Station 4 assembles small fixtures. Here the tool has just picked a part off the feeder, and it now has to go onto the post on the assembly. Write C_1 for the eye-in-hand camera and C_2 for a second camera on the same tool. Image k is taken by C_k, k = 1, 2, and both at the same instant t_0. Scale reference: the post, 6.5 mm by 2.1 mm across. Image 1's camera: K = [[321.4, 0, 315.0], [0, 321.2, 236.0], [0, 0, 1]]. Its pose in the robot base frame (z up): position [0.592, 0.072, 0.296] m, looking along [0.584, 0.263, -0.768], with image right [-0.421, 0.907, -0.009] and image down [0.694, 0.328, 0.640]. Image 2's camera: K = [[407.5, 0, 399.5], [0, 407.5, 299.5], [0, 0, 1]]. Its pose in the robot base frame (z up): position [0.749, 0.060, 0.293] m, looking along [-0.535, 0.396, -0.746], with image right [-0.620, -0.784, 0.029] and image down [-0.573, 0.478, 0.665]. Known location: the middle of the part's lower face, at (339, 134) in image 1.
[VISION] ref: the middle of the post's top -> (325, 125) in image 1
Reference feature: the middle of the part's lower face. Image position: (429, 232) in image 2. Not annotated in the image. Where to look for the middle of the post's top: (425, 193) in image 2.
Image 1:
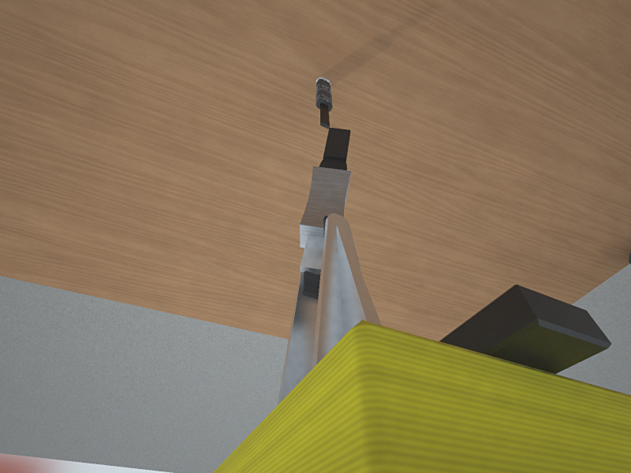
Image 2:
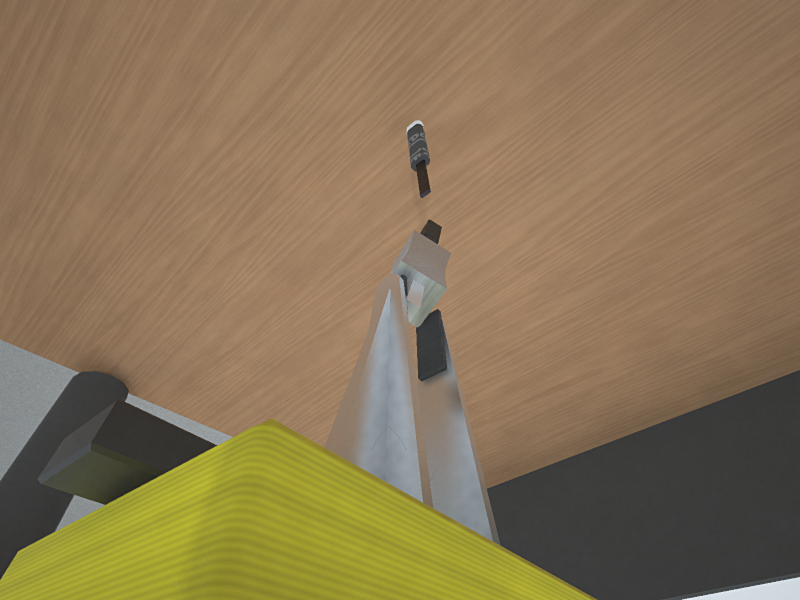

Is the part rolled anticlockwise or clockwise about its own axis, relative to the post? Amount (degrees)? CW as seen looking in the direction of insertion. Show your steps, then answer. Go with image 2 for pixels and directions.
Across its leading end, its midline runs from (422, 228) to (435, 236)
Matched to the post, that would run from (424, 226) to (433, 238)
So it's rolled about 22° anticlockwise
So: Anticlockwise, 22°
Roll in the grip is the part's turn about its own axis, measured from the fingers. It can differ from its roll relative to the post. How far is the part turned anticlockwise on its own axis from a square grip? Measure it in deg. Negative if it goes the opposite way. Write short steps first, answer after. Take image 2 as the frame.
Across its leading end, its midline runs from (422, 228) to (435, 236)
Square in the fingers, that would run from (424, 226) to (433, 238)
So it's rolled about 22° anticlockwise
So: 22
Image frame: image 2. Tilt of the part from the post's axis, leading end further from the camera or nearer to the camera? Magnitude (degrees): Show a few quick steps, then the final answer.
Leading end at (429, 232)
50 mm back along its center line: (417, 271)
If it were straight, that would be at (439, 300)
The difference has a component of 27.7 px nearer to the camera
At about 1.94 px/mm, that's 27.7 / 1.94 = 14.3 mm
Its back end leans asin(14.3 / 50) = 17° that way, so its leading end points further from the camera
So: Further, 17°
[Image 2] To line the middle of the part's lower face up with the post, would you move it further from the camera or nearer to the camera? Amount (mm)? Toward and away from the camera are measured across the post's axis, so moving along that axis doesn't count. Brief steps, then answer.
Image 2: leading end at (429, 232), post at (425, 193)
Image 1: leading end at (339, 134), post at (325, 125)
Let g be the gap along the axis, d the offset away from image 2's camera, and s the offset to the right in image 2
s ≈ -1.2 mm
In image 2 it looks 18.7 mm out along the axis: 0.46 g + 0.89 d + 0.01 s = 18.7
In image 1 it looks 4.8 mm out along the axis: 0.36 g - 0.52 d - 0.78 s = 4.8
Solving: g = 23.5 mm, d = 8.9 mm
So: Nearer, 8.9 mm
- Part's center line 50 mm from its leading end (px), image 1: (327, 202)
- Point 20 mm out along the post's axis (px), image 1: (325, 138)
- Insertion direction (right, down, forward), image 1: [0.01, -0.64, 0.77]
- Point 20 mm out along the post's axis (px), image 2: (428, 213)
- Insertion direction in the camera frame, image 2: [-0.03, -0.67, 0.75]
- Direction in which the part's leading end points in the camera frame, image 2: [0.15, -0.44, 0.88]
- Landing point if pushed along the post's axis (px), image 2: (425, 208)
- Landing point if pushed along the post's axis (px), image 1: (337, 118)
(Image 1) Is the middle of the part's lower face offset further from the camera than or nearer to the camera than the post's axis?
Nearer
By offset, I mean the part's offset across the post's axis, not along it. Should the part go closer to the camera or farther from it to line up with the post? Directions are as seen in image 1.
Farther
